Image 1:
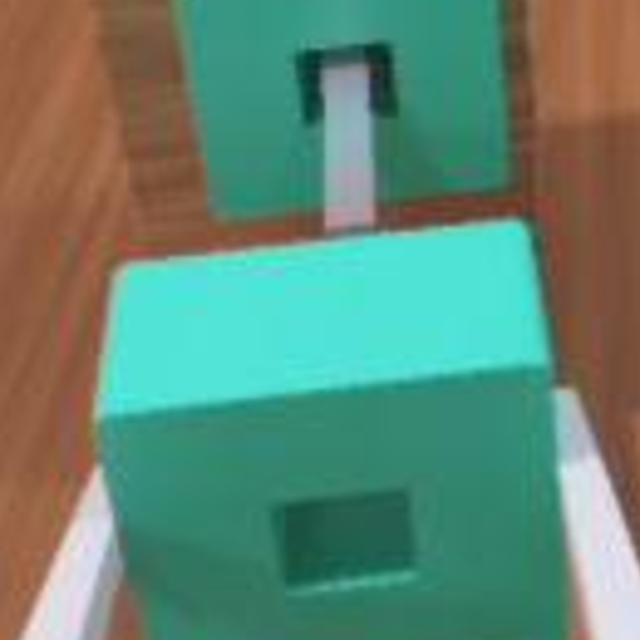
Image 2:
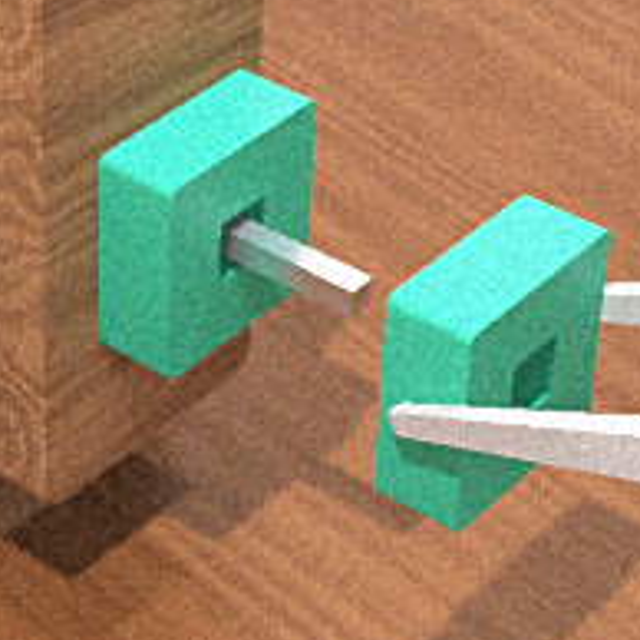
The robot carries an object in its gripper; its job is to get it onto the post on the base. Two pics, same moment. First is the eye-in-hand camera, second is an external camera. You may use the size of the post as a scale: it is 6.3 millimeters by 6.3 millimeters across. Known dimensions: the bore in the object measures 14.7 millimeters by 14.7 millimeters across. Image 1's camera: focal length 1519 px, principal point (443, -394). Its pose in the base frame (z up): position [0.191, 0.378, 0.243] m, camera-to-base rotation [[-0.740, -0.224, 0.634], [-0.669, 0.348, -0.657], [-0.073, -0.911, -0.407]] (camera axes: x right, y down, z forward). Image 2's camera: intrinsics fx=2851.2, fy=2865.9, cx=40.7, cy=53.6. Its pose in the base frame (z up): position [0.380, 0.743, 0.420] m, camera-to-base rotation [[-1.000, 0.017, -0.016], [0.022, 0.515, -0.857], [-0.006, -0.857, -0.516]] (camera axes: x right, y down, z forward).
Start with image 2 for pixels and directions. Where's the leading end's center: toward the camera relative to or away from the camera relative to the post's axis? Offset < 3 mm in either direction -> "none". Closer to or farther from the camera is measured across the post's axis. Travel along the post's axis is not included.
none
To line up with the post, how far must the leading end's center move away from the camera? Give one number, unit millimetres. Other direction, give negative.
2.1
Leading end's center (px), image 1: (341, 386)
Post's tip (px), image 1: (351, 243)
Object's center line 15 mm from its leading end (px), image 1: (344, 506)
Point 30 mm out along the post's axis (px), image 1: (358, 450)
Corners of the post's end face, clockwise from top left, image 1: (325, 228), (373, 222), (377, 258), (330, 263)
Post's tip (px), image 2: (361, 297)
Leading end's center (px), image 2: (450, 341)
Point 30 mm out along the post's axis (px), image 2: (486, 358)
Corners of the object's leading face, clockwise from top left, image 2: (385, 296), (527, 190), (508, 382), (371, 494)
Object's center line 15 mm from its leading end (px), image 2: (515, 373)
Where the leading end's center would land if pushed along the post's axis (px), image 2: (356, 296)
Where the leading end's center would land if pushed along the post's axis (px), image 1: (338, 237)
